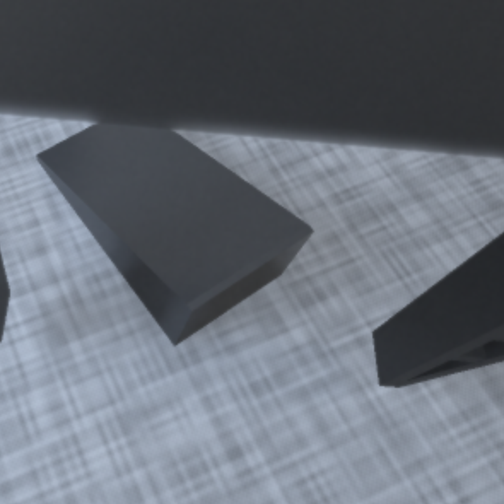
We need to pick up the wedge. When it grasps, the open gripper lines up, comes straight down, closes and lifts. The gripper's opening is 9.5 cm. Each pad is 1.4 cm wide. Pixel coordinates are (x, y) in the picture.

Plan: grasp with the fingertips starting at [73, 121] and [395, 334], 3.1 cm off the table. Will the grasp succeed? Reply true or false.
false
